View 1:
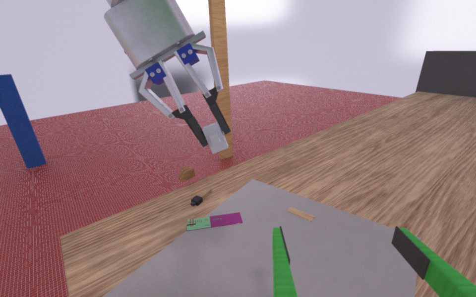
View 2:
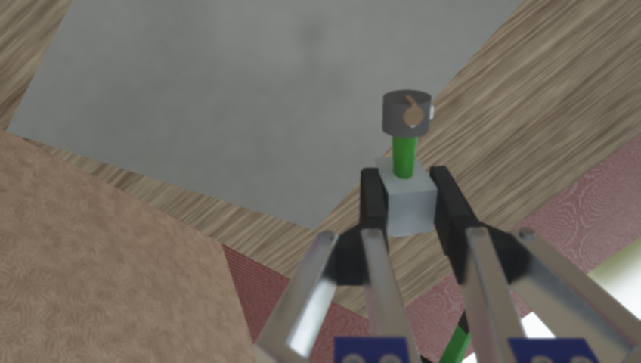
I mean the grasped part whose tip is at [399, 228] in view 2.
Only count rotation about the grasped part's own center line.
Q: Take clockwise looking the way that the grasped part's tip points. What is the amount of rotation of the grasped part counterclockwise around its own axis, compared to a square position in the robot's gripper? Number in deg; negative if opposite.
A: 8
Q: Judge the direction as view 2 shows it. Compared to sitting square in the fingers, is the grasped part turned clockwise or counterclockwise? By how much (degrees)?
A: counterclockwise, 8°
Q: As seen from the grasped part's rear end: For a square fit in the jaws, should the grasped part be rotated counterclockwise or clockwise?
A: clockwise
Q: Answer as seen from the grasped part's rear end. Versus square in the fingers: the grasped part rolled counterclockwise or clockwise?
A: counterclockwise
